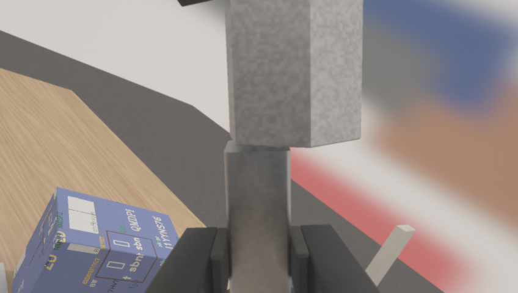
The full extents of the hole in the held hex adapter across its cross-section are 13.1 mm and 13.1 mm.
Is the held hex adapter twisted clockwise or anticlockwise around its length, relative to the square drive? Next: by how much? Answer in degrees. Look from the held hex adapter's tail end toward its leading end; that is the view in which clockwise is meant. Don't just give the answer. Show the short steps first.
Across its leading end, its midline runs from (232, 140) to (346, 135)
Matched to the square drive, that would run from (232, 139) to (349, 136)
So it's rolled about 8° anticlockwise
Answer: Anticlockwise, 8 degrees

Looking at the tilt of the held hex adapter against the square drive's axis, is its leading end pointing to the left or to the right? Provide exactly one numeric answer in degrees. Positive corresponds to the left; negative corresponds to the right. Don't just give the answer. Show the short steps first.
Leading end at (290, 137)
20 mm back along its center line: (289, 36)
If it were straight, that would be at (290, 36)
The difference has a component of 0.9 px to the left
At about 5.15 px/mm, that's 0.9 / 5.15 = 0.2 mm
Its tail end leans asin(0.2 / 20) = 1° that way, so its leading end points to the right
Answer: -1

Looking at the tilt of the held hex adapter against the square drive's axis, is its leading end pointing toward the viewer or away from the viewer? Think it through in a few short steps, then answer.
If it were straight, the held hex adapter would be seen about 80° from end-on
It's seen about 82° from end-on
Its tail end leans 82 - 80 = 2° away from the viewer, so its leading end points toward the viewer
Answer: Toward
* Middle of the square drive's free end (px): (257, 145)
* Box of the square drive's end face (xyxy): [223, 139, 291, 152]
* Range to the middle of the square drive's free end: 7.4 cm
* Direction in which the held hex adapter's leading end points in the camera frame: [0.03, 0.99, 0.16]
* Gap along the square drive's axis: 1.4 mm
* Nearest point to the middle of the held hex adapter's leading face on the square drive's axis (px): (257, 138)
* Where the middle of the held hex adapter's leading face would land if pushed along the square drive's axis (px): (290, 144)
